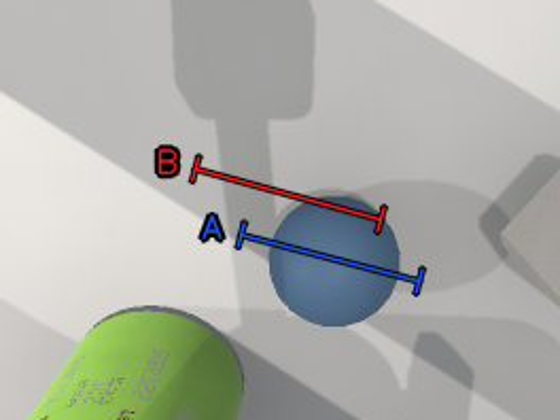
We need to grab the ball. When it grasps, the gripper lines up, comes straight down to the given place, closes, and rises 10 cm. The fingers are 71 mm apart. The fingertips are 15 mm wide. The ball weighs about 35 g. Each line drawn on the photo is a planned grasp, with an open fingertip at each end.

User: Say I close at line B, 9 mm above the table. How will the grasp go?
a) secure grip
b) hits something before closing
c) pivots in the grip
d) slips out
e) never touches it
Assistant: b
